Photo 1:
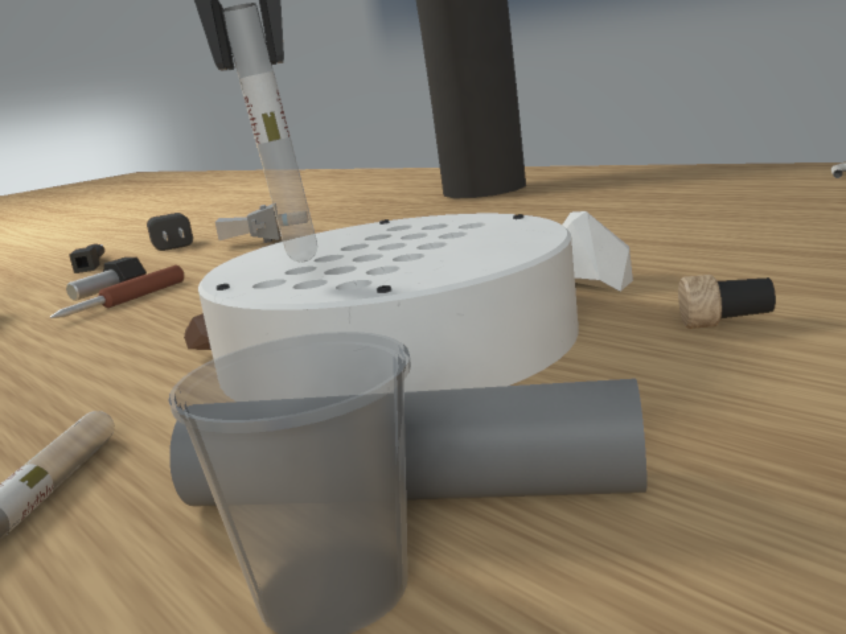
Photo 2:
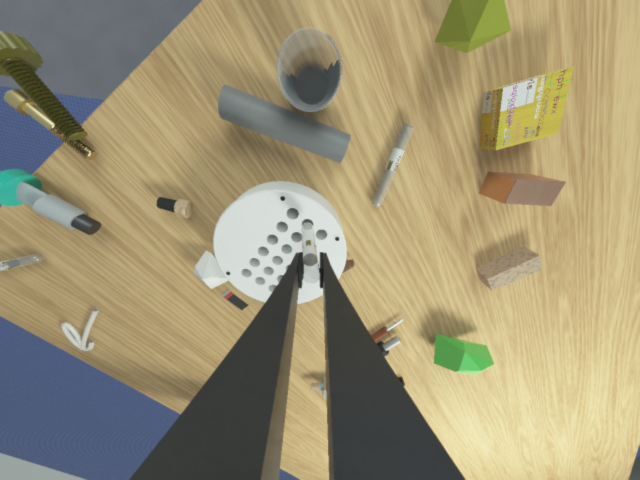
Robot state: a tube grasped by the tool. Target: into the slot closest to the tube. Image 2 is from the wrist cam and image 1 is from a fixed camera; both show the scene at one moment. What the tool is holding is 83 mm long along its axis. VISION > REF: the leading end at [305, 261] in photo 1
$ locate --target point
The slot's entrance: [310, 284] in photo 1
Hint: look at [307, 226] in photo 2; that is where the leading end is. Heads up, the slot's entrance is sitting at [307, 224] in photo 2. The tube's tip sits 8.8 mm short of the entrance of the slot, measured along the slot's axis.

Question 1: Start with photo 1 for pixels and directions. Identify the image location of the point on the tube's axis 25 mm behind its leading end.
[286, 190]
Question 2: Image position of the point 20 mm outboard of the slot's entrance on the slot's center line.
[300, 228]
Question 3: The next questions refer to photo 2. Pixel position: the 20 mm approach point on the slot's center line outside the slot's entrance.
[306, 232]
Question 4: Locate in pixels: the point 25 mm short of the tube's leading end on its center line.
[308, 237]
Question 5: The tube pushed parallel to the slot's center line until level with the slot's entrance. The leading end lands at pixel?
[307, 222]
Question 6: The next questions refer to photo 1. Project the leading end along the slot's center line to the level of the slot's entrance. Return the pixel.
[309, 285]
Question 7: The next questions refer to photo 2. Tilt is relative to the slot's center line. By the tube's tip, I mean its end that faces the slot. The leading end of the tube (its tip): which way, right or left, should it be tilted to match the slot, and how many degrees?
Right, 4.4°
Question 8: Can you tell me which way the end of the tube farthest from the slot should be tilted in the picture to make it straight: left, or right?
Left
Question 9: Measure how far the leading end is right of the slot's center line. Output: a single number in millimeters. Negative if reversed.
0.0
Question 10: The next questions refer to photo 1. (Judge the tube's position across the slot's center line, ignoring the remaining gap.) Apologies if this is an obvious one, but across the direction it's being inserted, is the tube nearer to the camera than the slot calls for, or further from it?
nearer
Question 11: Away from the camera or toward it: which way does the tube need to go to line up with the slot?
away
